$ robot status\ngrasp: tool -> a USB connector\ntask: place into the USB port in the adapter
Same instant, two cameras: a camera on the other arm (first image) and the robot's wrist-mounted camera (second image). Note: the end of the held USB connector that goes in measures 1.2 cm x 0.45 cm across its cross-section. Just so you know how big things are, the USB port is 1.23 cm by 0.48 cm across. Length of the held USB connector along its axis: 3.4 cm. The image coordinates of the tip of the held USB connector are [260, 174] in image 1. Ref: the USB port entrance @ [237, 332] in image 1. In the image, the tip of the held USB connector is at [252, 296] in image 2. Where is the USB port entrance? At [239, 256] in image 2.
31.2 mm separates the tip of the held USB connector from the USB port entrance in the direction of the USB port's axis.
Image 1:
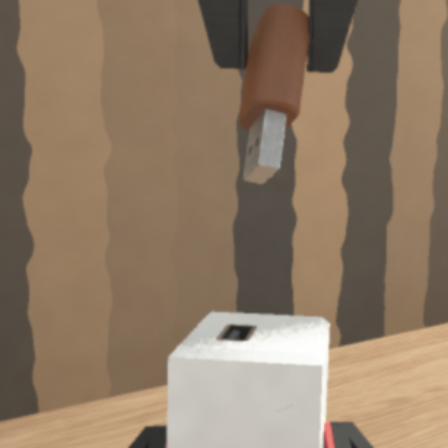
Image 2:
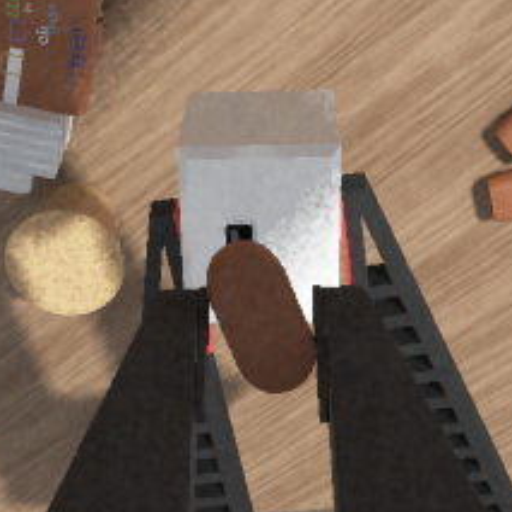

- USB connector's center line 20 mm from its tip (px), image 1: [272, 85]
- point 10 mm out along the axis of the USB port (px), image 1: [238, 283]
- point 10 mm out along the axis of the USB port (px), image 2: [238, 281]
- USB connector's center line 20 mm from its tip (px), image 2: [258, 311]
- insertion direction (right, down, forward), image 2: [0.05, -0.46, 0.88]
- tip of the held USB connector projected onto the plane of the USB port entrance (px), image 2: [254, 216]
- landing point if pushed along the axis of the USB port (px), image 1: [256, 324]
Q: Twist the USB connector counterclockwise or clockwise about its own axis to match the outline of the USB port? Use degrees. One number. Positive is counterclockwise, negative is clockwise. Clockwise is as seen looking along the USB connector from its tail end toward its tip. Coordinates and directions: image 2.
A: -22
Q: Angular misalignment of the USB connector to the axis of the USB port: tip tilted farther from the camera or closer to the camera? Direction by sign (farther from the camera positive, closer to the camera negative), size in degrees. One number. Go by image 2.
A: 21
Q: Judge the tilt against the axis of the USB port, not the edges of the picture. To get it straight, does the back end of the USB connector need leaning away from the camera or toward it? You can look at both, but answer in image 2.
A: Away from the camera
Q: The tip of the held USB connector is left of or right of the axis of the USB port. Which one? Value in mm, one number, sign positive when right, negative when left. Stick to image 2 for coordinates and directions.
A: 2
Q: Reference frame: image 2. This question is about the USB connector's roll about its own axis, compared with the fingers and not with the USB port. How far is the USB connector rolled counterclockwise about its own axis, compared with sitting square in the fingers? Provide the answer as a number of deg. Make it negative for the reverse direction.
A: 22
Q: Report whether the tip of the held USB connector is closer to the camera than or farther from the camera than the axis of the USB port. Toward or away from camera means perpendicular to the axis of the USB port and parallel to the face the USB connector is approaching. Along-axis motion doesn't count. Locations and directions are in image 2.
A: closer
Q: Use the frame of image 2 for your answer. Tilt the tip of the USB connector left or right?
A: Right
